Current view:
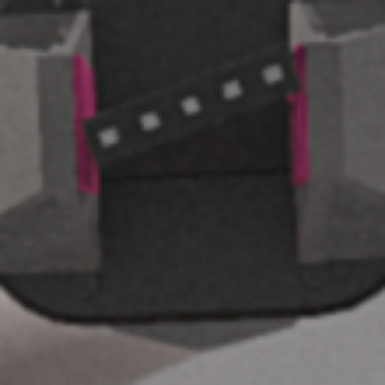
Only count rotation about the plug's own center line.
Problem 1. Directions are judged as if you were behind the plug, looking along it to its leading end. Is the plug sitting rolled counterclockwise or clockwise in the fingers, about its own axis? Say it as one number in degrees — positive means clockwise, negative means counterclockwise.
18

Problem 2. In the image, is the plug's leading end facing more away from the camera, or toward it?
Toward

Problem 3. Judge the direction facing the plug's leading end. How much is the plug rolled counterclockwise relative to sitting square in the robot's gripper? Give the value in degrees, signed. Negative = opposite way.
18
